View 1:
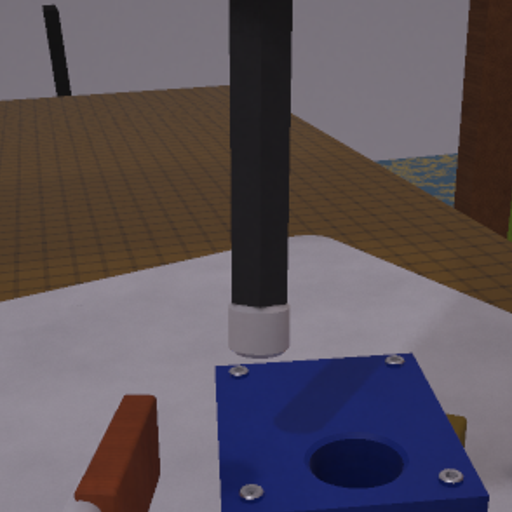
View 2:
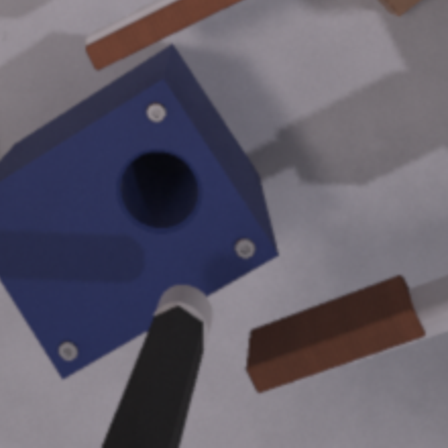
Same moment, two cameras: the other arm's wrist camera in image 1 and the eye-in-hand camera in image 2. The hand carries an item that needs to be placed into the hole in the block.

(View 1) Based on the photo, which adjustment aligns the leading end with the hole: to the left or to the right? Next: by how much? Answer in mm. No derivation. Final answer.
Right, 18 mm

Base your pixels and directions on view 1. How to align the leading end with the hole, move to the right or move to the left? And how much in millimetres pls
Right, 18 mm

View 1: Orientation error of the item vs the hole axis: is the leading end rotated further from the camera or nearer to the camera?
Nearer

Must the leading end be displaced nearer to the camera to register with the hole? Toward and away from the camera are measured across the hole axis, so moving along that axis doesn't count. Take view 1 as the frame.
Yes

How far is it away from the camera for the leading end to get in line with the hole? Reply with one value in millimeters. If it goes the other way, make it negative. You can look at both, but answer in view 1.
-1
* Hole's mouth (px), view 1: (356, 458)
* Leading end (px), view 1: (258, 351)
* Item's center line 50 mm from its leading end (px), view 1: (260, 40)
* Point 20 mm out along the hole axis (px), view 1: (358, 364)
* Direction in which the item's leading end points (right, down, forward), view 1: [-0.02, 0.92, 0.40]
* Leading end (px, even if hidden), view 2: (186, 309)
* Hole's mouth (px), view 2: (158, 191)
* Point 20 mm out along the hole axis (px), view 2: (153, 223)
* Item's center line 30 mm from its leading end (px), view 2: (157, 398)
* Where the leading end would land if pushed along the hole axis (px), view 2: (188, 263)
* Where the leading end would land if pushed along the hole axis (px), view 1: (264, 456)
